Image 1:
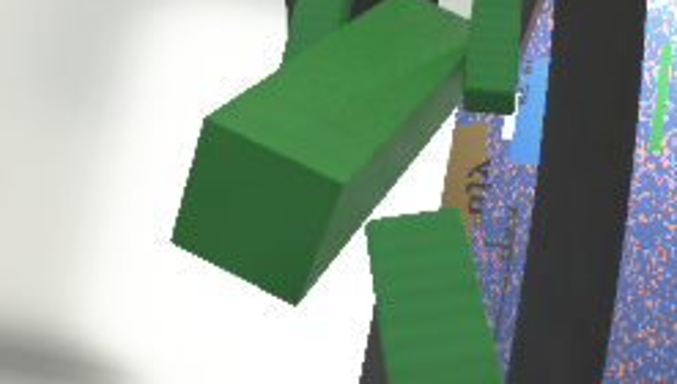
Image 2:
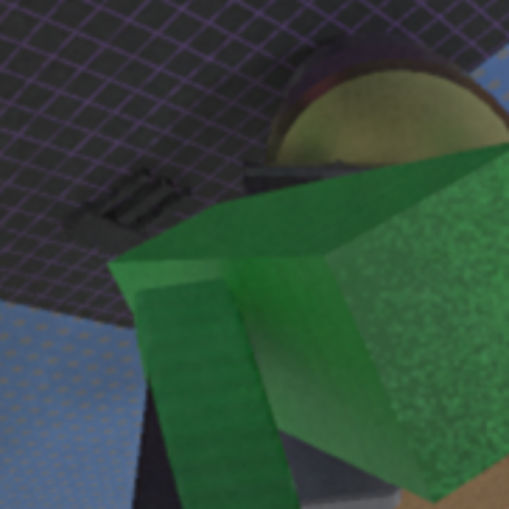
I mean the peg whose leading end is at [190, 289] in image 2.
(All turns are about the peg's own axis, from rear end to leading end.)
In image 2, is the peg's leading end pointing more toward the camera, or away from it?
away

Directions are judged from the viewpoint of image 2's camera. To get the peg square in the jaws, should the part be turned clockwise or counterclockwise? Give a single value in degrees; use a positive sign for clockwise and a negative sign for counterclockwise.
20

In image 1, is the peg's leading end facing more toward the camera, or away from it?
toward
